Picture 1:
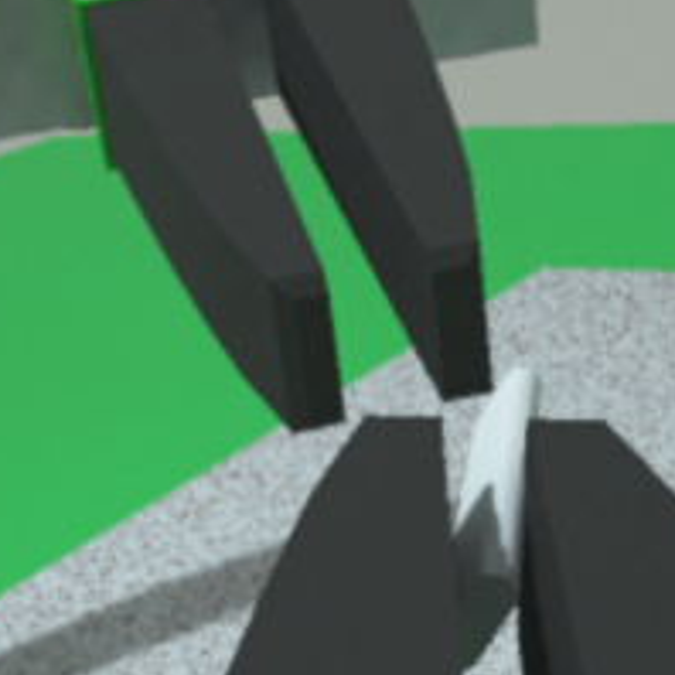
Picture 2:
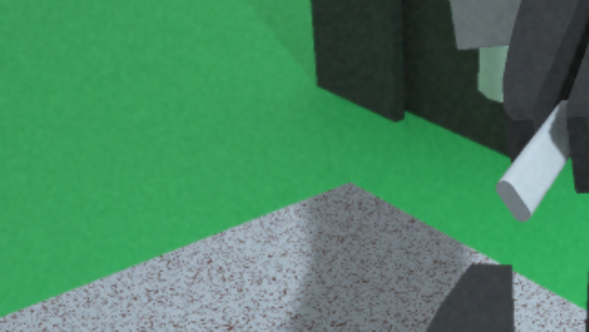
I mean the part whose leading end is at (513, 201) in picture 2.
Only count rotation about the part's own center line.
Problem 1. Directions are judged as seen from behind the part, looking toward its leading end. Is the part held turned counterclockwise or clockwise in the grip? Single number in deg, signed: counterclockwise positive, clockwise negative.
-28
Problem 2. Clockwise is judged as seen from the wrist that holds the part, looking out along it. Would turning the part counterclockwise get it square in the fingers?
Yes
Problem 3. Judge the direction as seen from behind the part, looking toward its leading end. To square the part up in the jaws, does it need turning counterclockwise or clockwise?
Counterclockwise
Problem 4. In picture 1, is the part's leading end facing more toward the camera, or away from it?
Away
